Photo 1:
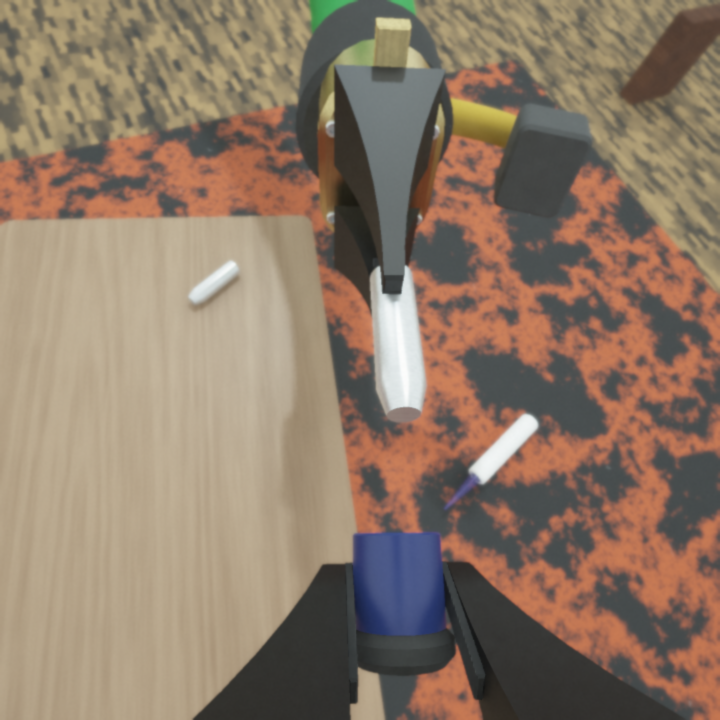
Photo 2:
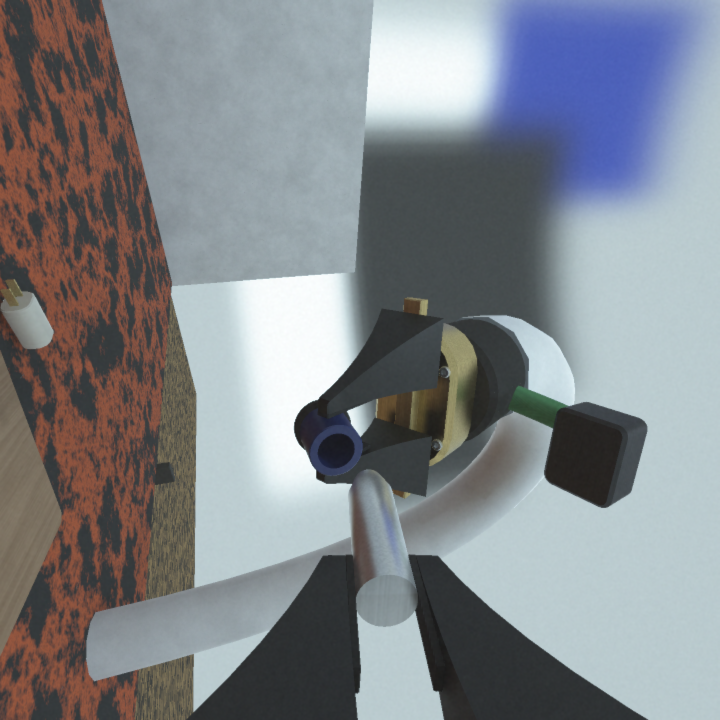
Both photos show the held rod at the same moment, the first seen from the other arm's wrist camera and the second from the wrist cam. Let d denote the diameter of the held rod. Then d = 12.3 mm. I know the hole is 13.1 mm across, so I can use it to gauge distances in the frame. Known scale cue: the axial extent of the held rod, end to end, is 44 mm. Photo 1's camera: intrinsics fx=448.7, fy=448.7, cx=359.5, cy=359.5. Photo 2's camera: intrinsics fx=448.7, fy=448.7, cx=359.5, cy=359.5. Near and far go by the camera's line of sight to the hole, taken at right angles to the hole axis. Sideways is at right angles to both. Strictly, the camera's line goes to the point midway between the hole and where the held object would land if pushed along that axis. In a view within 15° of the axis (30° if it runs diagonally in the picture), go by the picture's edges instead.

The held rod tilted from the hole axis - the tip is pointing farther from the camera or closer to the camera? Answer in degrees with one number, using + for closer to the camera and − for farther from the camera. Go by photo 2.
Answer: -6.7

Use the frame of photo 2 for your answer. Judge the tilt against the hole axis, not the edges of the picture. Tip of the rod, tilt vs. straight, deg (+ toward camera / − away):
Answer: -6.7°

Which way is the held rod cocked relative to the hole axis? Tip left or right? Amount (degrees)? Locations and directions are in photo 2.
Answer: right, 12.0 deg

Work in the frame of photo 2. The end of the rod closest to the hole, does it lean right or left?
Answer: It leans right.

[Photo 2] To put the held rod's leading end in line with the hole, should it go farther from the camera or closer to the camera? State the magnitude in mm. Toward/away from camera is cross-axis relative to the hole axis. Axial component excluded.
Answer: farther, 0.8 mm

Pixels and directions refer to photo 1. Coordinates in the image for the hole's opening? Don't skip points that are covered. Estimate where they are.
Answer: [396, 532]

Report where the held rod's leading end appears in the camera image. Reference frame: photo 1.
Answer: [403, 414]

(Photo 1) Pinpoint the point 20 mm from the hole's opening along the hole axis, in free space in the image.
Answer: [392, 441]

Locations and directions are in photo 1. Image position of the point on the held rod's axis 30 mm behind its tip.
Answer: [394, 315]

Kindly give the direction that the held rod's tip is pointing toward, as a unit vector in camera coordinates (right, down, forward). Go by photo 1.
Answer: [0.03, 0.82, -0.56]

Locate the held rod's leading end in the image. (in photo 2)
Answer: [368, 482]

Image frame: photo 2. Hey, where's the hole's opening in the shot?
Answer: [336, 451]

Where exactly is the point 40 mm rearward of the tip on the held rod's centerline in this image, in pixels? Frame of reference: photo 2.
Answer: [384, 585]

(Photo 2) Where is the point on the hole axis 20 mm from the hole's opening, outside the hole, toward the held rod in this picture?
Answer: [353, 480]

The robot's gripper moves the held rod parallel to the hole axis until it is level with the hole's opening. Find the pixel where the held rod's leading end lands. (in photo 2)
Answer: [344, 443]

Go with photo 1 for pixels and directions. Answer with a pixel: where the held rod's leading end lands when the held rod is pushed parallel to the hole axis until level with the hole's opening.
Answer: [409, 532]
